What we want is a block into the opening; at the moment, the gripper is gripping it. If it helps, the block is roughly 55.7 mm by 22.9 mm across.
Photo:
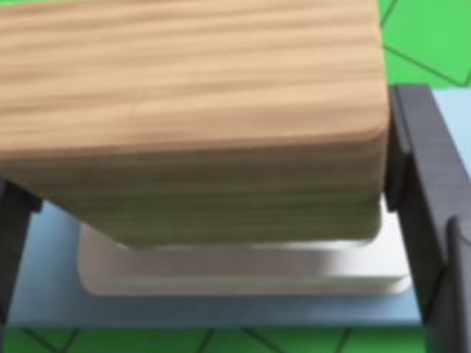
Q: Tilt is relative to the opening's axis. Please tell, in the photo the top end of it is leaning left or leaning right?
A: left

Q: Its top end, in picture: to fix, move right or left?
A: right

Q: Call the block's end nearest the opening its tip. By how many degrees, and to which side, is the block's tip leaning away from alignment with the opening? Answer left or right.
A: 8 degrees, right

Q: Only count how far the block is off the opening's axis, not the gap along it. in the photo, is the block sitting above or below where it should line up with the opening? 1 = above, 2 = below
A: 2

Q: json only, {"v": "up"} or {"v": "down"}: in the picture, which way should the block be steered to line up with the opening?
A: {"v": "up"}

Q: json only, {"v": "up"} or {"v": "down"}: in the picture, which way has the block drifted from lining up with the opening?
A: {"v": "down"}
